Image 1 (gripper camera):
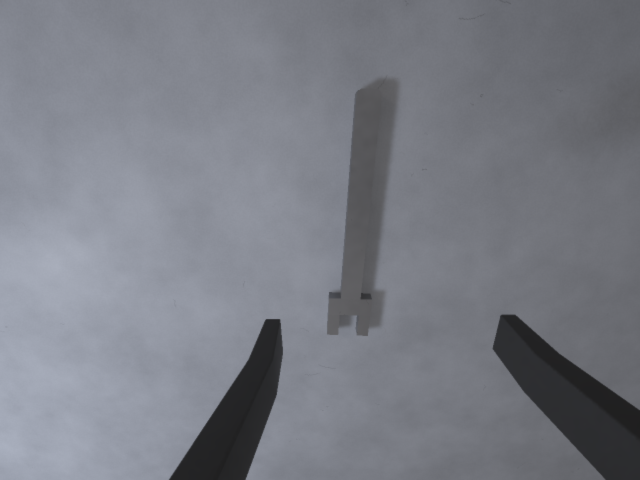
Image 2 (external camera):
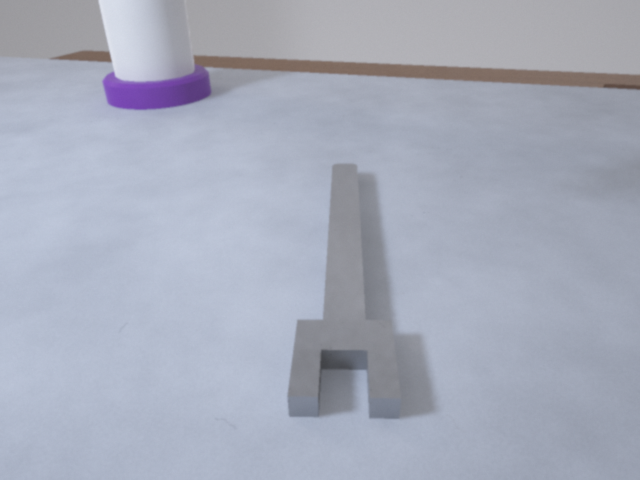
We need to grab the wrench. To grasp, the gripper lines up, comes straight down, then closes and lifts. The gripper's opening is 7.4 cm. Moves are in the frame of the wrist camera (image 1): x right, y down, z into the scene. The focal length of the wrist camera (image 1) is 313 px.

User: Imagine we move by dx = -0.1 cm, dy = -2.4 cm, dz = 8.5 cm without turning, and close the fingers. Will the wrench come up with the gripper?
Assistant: No.

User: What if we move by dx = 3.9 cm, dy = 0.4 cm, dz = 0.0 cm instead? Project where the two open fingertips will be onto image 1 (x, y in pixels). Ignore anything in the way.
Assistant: [395, 349] and [610, 345]

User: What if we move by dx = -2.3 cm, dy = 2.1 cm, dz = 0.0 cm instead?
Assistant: [214, 398] and [428, 394]

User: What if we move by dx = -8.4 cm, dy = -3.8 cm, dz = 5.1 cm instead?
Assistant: [129, 230] and [274, 227]

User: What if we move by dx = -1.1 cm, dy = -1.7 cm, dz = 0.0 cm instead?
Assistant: [250, 288] and [465, 284]
